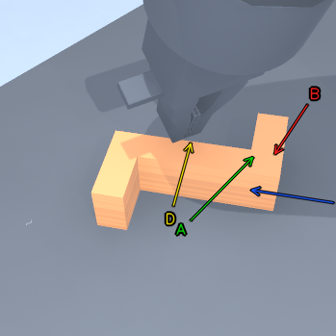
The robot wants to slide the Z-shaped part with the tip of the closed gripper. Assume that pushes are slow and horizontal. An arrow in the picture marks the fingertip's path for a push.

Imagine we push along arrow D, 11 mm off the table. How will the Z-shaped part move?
It slides, and turns clockwise by about 35° (seen from above).
